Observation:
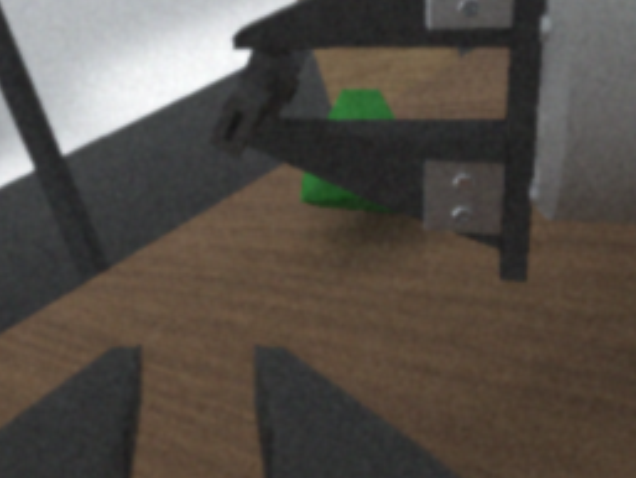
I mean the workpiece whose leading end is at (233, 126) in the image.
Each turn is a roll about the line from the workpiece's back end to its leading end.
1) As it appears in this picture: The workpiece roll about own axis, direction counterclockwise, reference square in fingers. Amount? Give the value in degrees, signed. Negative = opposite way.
-27.8

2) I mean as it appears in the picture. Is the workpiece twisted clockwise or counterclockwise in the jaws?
Clockwise
